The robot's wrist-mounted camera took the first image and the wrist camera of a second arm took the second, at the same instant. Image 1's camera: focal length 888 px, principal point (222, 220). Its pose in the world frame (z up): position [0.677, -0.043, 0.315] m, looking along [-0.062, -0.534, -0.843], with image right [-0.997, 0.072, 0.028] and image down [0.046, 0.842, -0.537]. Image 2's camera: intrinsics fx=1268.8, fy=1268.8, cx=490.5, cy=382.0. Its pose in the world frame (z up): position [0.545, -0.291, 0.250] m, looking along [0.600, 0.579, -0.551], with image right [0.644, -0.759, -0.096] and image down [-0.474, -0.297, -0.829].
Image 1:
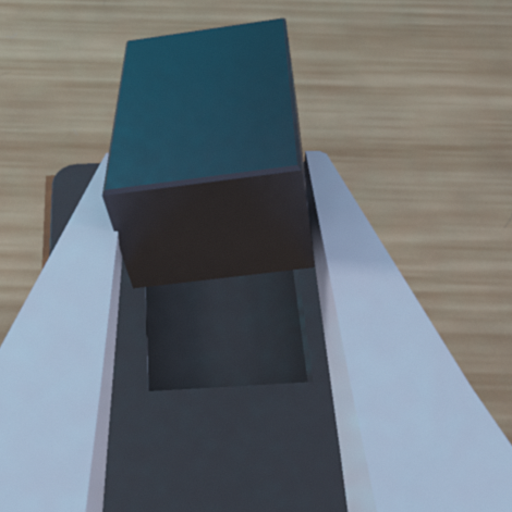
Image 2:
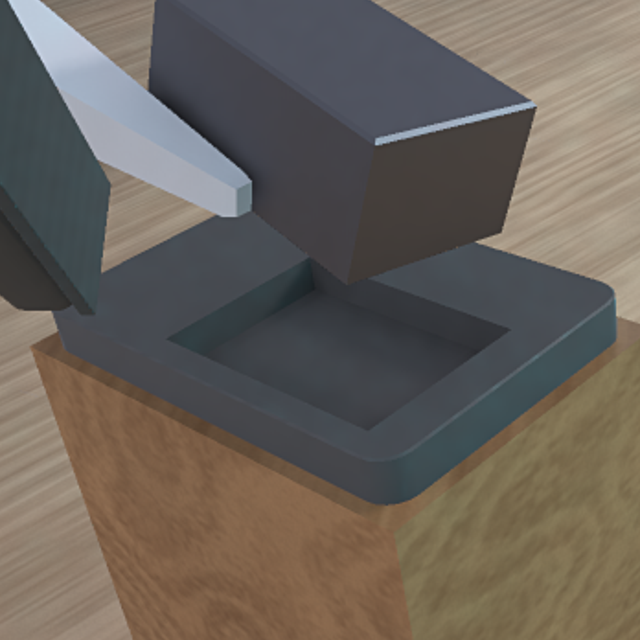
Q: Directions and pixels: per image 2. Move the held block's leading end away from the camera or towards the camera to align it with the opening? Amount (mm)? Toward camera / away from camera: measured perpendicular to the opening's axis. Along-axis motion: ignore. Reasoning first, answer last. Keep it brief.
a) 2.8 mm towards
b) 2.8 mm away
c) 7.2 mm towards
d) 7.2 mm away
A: Image 2: bottom at (322, 182), opening at (335, 334)
Image 1: bottom at (223, 192), opening at (222, 280)
Let g be the gap along the axis, d the offset away from image 2's camera, and s the offset to the right in image 2
s ≈ 2.6 mm
In image 2 it looks 24.2 mm out along the axis: 0.86 g + 0.5 d = 24.2
In image 1 it looks 17.6 mm out along the axis: 0.48 g - 0.75 d + 0.46 s = 17.6
Solving: g = 29.8 mm, d = -2.8 mm
Answer: b
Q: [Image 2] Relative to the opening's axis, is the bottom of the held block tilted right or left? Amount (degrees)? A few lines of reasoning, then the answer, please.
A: Bottom at (322, 182)
20 mm back along its center line: (343, 67)
If it were straight, that would be at (300, 62)
The difference has a component of 40.9 px right
At about 6.62 px/mm, that's 40.9 / 6.62 = 6.2 mm
Its top leans asin(6.2 / 20) = 18° that way, so its bottom points left
Answer: Left, 18 degrees
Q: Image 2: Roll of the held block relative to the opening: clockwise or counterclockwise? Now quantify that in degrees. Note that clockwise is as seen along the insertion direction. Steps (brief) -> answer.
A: Across its bottom, its midline runs from (230, 114) to (424, 258)
Matched to the opening, that would run from (224, 116) to (430, 256)
So it's rolled about 3° clockwise
Answer: Clockwise, 3 degrees
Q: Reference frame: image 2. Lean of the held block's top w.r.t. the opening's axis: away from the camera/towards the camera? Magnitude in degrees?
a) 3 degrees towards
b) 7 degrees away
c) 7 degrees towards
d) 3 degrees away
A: c
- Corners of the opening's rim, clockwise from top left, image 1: (142, 190), (286, 183), (313, 381), (147, 391)
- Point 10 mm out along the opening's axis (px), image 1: (223, 258)
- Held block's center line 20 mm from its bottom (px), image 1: (206, 111)
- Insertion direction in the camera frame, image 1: [-0.03, 0.54, 0.84]
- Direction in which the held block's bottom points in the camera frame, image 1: [0.16, 0.74, 0.66]
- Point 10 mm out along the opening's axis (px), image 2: (325, 284)
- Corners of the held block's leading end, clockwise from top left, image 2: (150, 130), (303, 100), (495, 235), (346, 285)
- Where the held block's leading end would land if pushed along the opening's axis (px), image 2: (351, 339)
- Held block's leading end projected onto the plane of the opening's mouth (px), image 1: (219, 265)
